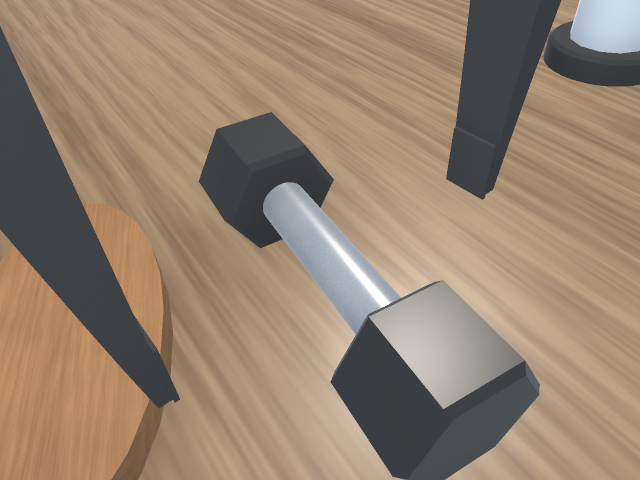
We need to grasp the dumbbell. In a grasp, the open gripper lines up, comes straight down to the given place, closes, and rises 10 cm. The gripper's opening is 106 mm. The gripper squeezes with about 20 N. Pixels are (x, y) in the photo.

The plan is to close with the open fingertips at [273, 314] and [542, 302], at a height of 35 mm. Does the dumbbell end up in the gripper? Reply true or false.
false
